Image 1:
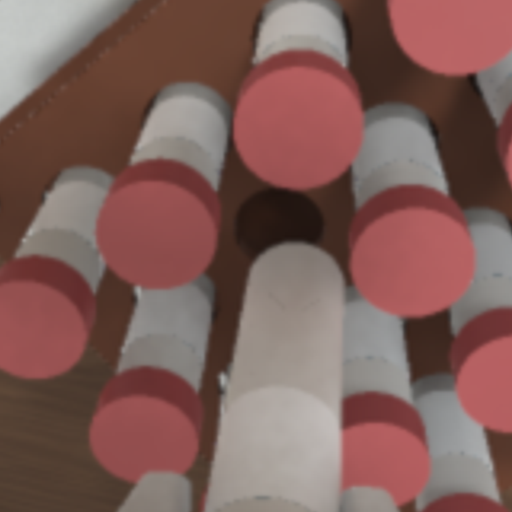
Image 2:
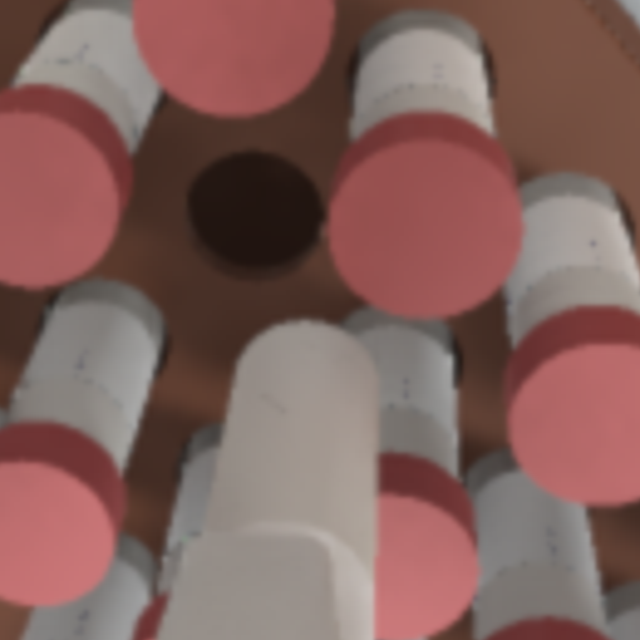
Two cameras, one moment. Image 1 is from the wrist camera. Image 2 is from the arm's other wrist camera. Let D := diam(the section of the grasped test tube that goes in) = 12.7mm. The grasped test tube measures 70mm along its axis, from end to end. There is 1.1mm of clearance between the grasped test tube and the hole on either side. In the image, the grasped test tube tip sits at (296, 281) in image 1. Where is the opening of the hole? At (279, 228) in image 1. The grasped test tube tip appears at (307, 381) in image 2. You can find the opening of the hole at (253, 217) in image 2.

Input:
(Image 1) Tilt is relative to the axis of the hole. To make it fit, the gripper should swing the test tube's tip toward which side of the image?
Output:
Left

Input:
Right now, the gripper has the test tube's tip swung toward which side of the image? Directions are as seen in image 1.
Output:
Right

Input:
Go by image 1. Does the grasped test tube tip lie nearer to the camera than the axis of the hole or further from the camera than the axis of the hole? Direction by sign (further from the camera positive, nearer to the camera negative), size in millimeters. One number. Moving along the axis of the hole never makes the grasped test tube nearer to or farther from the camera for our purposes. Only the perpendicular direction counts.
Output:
-7
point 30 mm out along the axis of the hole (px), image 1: (272, 322)
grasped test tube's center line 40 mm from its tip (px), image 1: (276, 468)
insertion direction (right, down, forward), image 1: [0.09, -0.46, 0.89]
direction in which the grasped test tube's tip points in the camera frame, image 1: [0.12, -0.45, 0.88]
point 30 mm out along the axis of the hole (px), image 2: (225, 344)
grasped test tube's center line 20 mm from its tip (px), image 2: (294, 494)
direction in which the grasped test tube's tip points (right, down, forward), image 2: [0.12, -0.39, 0.91]
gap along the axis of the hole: 31 mm
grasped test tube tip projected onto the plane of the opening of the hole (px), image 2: (323, 244)
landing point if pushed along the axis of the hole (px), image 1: (299, 189)
